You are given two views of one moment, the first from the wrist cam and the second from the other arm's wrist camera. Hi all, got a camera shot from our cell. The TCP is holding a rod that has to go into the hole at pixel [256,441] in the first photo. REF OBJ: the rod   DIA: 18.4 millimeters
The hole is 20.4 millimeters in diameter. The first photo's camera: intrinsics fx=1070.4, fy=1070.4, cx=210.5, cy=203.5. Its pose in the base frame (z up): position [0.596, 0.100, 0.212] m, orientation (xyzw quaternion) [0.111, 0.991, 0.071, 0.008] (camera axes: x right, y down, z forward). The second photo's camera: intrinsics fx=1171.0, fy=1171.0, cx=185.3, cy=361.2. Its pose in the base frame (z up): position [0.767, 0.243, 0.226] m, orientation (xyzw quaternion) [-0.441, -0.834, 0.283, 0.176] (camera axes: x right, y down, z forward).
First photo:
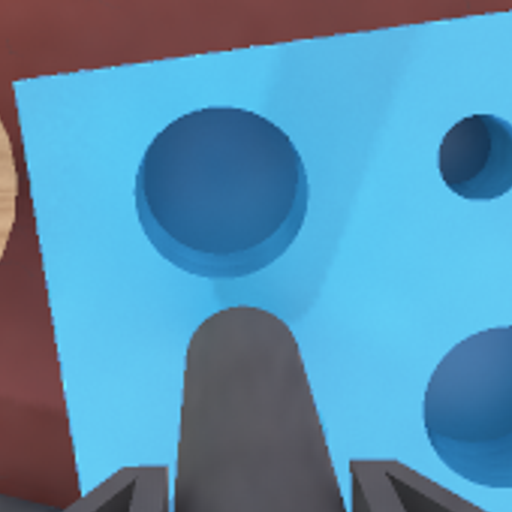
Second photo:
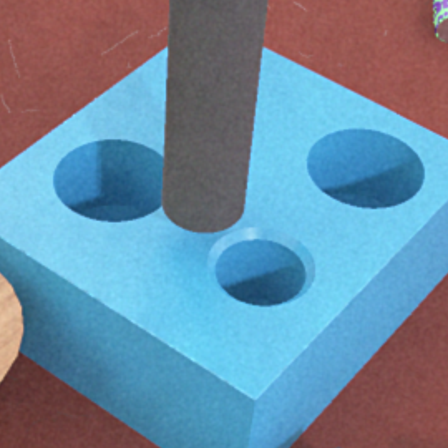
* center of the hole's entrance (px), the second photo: (261, 265)
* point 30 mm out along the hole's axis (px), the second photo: (275, 163)
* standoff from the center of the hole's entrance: 9 mm
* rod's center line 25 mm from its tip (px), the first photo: (248, 415)
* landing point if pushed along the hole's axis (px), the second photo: (201, 231)

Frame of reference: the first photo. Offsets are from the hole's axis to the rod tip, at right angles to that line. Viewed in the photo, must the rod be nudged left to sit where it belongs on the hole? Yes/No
No

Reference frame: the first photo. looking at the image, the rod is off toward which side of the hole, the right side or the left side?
the left side
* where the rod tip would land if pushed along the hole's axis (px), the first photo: (241, 347)
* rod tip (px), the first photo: (242, 362)
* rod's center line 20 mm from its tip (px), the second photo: (208, 133)

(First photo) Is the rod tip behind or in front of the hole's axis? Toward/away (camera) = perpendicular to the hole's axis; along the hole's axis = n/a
in front

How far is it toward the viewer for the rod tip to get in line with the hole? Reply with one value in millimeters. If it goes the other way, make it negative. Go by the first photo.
-17
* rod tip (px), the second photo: (203, 203)

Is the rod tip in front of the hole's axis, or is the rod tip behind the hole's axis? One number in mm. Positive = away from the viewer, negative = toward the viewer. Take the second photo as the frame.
+9

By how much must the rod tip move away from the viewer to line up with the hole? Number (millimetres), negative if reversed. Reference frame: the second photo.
-9
